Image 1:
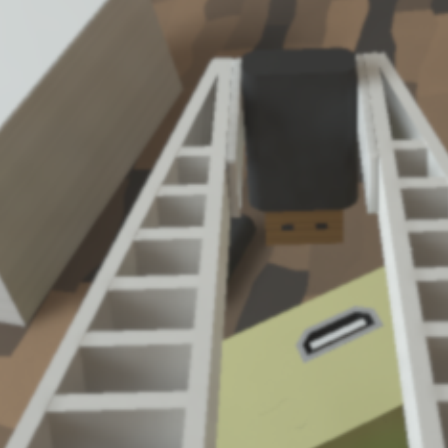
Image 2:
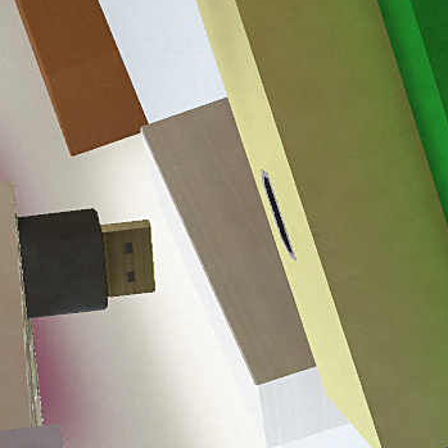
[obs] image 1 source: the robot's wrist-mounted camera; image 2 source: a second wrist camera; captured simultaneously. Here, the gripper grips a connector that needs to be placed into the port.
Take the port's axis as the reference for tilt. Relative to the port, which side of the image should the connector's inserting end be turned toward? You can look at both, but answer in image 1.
Right
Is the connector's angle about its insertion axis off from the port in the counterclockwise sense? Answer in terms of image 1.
No.
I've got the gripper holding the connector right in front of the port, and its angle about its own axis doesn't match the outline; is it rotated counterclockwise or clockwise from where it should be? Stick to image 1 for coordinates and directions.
It's rotated 19° clockwise from where it should be.
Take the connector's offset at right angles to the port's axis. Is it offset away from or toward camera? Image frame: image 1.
Away
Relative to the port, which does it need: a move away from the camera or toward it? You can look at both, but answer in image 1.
toward
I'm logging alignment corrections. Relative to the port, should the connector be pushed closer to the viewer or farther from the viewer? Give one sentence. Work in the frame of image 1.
It should be pushed closer to the viewer.
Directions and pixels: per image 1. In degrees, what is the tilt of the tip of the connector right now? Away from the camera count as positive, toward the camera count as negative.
-2°
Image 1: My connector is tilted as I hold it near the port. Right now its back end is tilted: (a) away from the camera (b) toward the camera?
a
